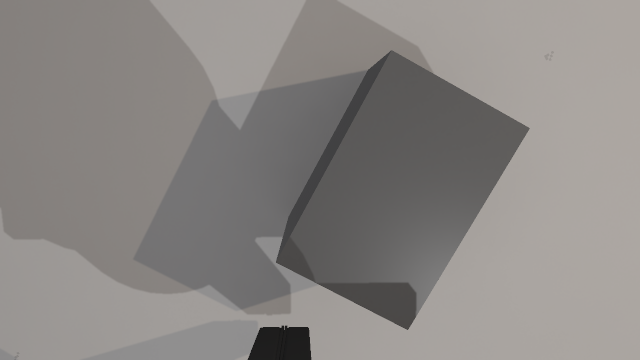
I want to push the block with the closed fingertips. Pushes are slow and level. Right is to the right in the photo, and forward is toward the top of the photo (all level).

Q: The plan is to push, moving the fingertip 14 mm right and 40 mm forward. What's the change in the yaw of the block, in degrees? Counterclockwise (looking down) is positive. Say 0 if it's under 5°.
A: -6
